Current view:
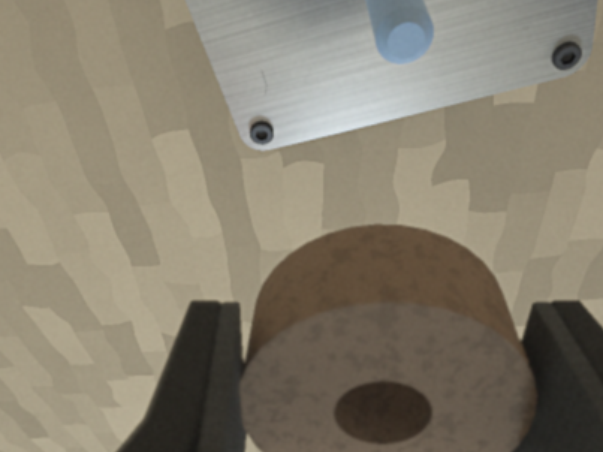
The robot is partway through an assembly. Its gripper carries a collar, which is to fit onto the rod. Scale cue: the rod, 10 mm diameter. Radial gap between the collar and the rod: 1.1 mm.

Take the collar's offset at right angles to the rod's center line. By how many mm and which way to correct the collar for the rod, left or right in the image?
13 mm right
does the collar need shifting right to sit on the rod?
yes
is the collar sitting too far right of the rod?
no
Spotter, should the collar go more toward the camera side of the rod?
Yes
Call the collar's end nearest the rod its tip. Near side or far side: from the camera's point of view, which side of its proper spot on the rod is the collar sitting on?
Far side
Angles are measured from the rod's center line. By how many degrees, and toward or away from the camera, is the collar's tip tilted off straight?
11 degrees, away from the camera.
